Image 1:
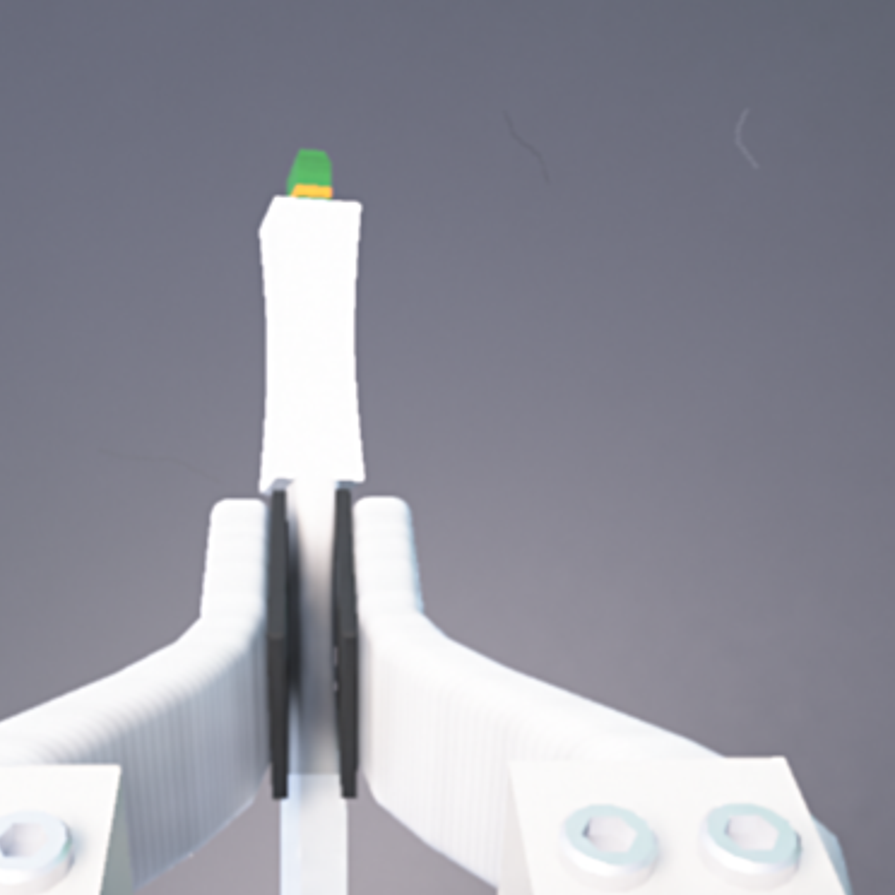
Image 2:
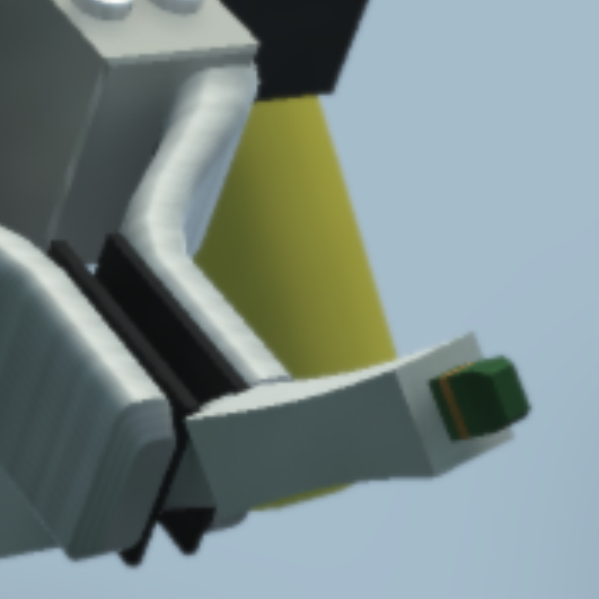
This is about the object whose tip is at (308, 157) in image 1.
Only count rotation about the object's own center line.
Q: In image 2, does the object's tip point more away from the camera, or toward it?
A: toward
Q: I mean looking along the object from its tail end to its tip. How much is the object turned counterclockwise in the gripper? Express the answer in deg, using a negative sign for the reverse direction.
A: -12
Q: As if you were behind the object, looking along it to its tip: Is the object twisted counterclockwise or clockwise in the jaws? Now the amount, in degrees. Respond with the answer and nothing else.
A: clockwise, 12°
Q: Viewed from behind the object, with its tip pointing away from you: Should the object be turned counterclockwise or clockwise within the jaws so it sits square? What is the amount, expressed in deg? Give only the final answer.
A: counterclockwise, 12°
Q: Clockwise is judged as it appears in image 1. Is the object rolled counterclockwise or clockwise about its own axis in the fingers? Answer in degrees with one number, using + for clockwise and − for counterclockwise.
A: +12
